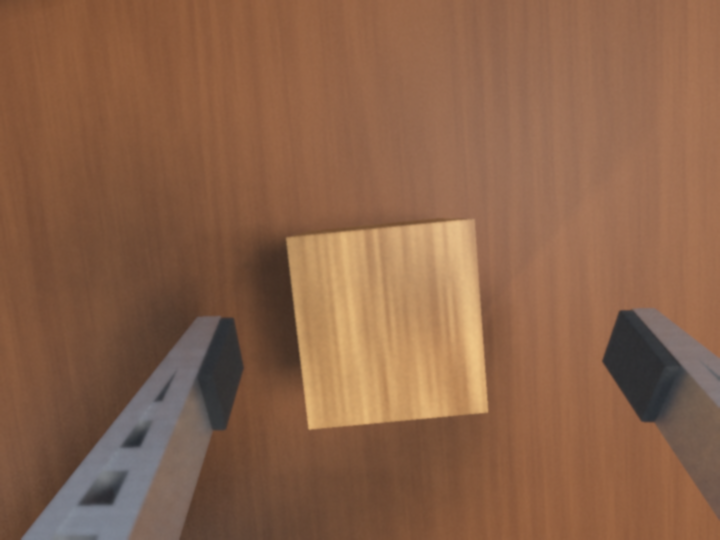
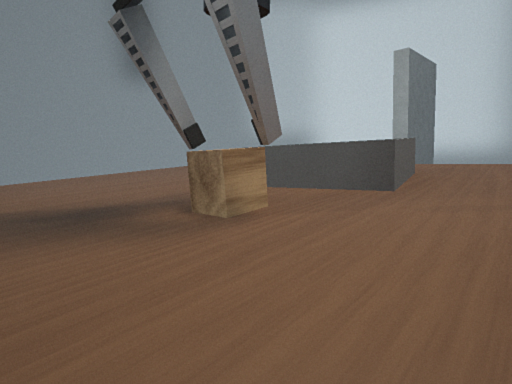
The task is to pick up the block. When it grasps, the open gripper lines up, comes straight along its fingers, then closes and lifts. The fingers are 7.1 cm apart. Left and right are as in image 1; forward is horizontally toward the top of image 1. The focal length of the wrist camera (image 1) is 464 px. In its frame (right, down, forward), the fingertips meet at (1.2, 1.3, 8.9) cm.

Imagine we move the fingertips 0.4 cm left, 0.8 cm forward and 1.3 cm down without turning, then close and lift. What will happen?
It's held firmly, and lifts cleanly.

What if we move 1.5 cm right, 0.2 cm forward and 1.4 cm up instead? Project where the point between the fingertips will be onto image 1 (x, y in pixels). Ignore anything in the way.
(527, 351)

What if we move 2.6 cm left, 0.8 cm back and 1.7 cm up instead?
(273, 420)

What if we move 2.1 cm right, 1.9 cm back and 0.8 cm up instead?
(545, 452)

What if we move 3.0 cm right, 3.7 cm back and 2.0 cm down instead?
(533, 464)
